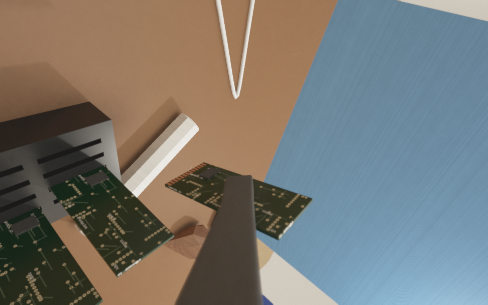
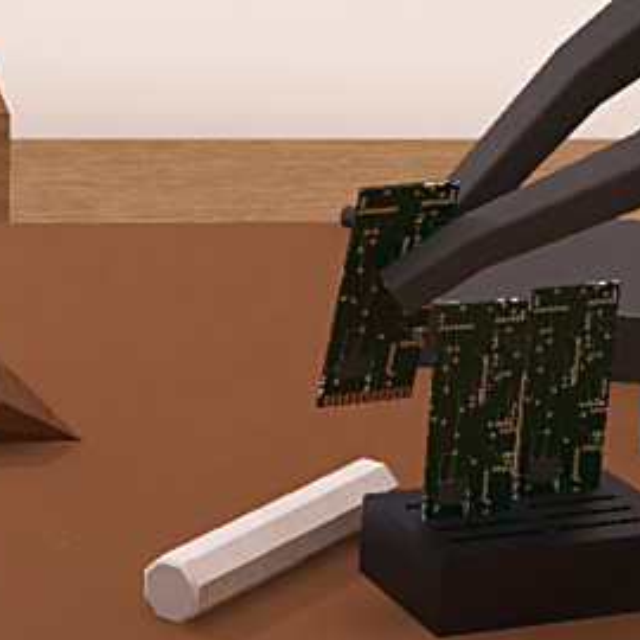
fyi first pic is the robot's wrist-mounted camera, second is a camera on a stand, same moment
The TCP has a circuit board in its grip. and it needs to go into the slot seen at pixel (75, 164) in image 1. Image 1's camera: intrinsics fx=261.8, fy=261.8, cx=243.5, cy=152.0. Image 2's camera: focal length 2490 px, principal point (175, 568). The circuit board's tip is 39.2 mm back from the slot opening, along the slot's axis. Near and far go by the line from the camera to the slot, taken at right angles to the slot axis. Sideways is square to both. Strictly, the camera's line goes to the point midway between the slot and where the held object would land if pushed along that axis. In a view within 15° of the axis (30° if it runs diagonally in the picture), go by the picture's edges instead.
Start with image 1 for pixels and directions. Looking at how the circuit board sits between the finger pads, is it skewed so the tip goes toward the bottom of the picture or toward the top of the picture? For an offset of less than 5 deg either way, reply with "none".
none
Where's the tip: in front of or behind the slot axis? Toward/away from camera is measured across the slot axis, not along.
behind
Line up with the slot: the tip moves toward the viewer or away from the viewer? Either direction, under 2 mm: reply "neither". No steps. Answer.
toward
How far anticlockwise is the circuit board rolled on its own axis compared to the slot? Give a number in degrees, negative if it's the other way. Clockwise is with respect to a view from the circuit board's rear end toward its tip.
0
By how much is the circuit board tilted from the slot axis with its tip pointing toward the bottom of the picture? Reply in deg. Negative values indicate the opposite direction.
+10
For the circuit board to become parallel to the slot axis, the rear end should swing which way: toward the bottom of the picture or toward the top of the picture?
down
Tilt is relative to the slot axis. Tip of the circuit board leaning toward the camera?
No
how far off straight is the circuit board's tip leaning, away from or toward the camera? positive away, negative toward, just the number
+16°
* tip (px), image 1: (185, 173)
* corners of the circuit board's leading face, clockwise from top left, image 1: (164, 183), (203, 162), (204, 164), (164, 186)
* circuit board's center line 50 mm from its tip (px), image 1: (260, 203)
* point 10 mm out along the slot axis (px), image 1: (85, 174)
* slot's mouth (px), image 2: (480, 524)
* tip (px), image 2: (363, 401)
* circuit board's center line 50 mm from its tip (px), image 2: (397, 244)
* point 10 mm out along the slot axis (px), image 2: (483, 491)
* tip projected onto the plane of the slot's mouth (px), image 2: (354, 538)
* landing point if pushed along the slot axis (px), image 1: (143, 139)
